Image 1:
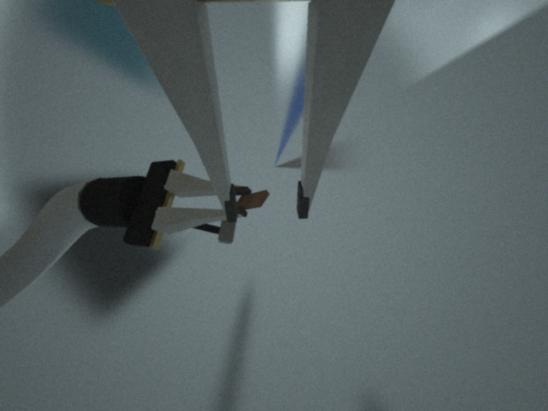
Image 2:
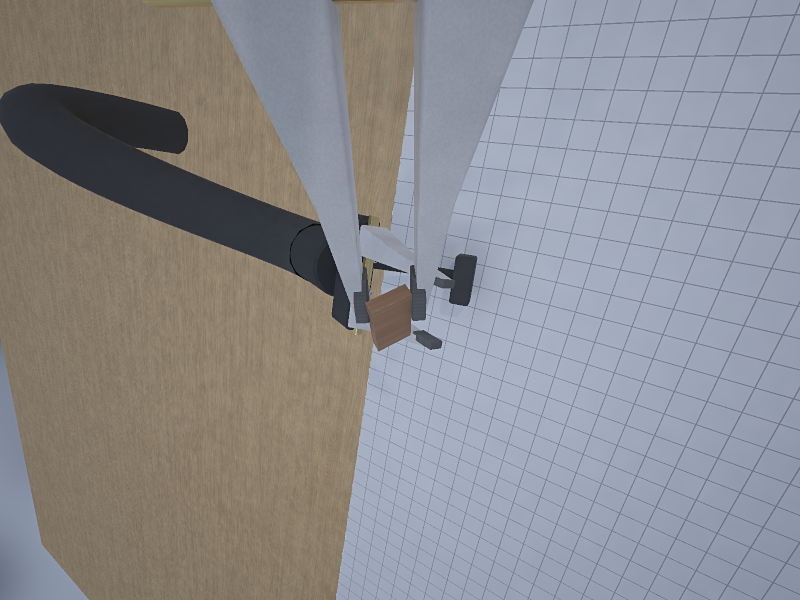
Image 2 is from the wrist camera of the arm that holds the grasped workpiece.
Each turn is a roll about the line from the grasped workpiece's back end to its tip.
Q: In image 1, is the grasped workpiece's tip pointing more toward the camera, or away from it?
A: Toward
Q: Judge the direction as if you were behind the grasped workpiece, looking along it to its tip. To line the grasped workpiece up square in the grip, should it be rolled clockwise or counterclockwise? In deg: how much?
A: 26 deg clockwise
